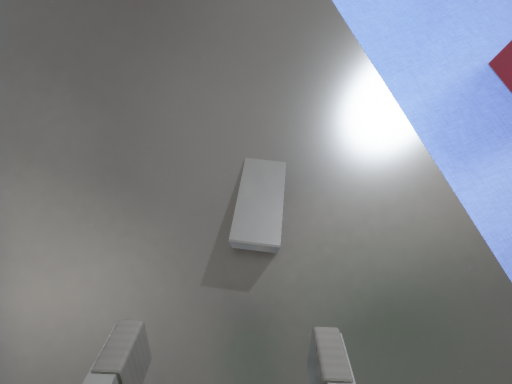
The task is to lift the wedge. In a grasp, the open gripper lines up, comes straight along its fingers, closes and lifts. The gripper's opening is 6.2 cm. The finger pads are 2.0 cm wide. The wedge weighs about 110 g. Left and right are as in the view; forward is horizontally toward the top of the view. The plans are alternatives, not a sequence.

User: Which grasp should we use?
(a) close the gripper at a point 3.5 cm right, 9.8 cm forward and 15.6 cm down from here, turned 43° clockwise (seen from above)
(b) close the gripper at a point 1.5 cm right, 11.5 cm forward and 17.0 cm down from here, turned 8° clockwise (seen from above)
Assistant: (b)

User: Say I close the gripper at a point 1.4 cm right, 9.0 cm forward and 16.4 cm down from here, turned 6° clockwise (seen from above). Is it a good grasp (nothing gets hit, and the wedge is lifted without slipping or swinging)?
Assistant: Yes.

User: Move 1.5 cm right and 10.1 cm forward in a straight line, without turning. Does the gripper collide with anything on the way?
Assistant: No.

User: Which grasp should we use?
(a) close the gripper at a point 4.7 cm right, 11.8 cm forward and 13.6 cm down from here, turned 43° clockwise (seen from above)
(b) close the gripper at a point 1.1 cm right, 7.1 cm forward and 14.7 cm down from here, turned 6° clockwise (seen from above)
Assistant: (b)

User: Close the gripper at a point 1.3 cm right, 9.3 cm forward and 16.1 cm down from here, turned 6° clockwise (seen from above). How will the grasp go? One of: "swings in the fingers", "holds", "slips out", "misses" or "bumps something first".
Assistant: holds

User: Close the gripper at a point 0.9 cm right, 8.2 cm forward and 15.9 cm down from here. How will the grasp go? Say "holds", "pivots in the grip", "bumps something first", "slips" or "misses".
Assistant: holds
